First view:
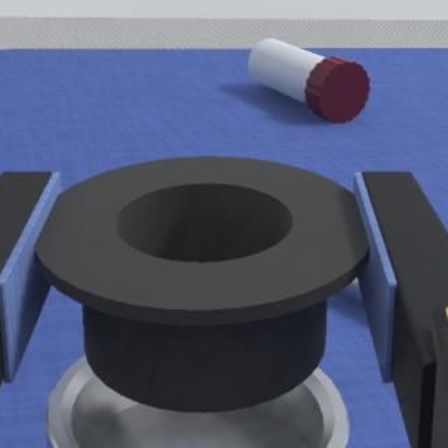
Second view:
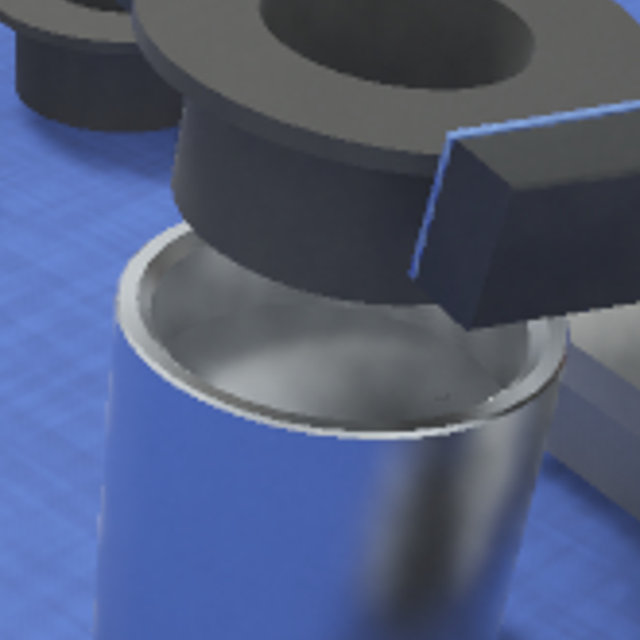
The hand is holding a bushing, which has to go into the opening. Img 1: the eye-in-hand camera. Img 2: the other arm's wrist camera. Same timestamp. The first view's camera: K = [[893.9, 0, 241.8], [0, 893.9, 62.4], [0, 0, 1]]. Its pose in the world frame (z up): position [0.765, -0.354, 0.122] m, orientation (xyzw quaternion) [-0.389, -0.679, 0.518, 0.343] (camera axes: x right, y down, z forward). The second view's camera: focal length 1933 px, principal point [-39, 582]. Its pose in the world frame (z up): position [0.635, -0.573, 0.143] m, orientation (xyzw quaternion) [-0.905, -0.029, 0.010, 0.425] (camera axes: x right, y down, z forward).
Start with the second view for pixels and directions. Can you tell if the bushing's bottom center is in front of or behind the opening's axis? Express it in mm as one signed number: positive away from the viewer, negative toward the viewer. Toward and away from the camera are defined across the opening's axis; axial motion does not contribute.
0.2
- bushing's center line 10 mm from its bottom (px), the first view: [205, 272]
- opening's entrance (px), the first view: [199, 403]
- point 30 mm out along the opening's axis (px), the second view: [385, 12]
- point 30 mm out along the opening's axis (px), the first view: [210, 211]
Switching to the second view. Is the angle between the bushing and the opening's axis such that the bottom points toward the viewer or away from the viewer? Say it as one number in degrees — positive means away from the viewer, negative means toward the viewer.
1
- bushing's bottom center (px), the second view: [352, 203]
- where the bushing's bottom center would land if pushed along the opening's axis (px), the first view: [201, 403]
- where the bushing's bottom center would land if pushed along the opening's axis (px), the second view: [337, 304]
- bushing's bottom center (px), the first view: [205, 335]
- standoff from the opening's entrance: 11.0 mm
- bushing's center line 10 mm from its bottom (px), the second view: [376, 107]
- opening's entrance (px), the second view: [340, 305]
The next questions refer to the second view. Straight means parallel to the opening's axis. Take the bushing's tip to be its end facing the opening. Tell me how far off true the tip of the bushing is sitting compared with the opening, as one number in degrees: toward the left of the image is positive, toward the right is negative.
4°
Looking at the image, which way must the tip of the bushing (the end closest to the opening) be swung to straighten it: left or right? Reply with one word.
right
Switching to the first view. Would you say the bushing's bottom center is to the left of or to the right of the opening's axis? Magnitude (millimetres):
right, 0.4 mm
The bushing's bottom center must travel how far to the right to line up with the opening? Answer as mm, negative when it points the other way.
-0.4
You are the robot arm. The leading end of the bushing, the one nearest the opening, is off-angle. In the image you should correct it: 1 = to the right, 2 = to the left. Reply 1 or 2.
2
